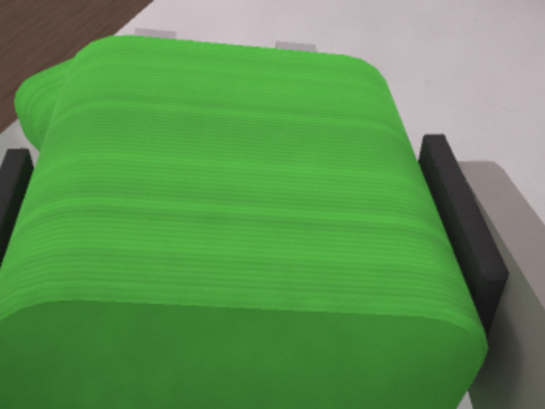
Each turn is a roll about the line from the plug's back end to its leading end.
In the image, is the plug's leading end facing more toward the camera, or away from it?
away
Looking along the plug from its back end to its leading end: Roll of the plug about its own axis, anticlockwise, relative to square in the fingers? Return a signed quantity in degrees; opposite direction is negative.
-8
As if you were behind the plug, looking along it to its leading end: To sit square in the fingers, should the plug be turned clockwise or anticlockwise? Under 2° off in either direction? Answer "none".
anticlockwise
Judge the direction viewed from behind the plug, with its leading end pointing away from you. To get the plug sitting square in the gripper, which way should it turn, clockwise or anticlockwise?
anticlockwise
